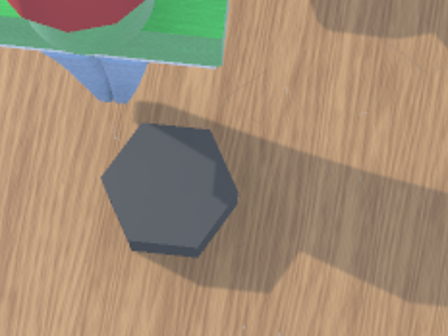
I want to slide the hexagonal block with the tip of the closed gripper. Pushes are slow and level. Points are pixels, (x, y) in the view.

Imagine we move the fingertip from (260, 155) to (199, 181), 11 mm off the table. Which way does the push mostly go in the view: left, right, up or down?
left

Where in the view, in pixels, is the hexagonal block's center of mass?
(170, 191)

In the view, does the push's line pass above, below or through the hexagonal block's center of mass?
Through it

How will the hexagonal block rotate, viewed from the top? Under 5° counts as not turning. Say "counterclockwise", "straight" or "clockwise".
straight
